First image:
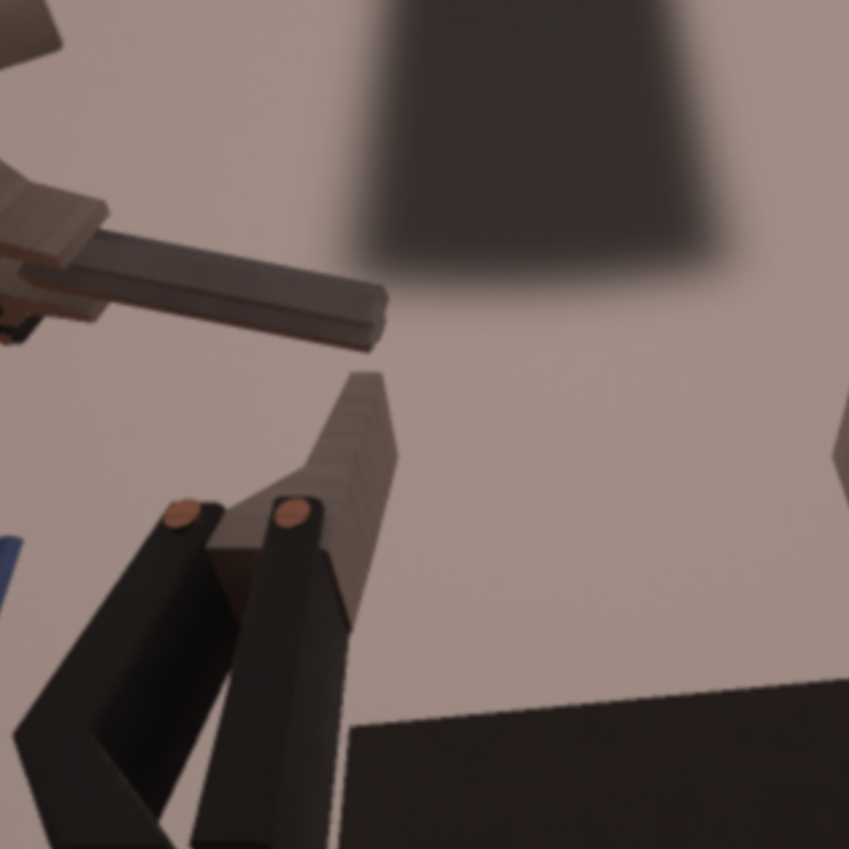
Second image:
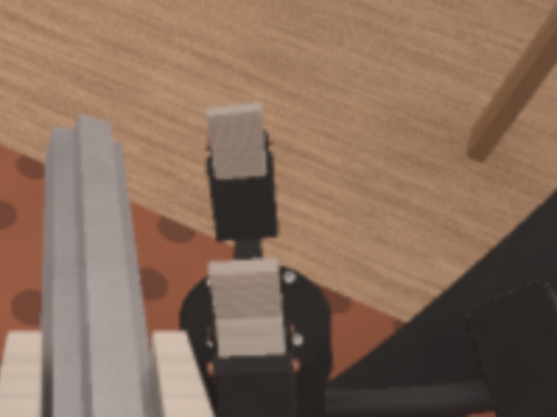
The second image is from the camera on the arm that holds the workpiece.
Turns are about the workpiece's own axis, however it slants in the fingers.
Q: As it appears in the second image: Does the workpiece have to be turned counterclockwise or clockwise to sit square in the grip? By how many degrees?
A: counterclockwise, 17.3 deg
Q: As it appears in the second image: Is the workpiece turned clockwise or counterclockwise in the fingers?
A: clockwise
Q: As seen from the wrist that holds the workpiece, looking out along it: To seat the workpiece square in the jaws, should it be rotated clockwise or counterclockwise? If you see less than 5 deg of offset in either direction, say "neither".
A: counterclockwise
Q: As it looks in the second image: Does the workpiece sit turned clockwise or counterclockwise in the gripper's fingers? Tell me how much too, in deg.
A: clockwise, 17.3 deg
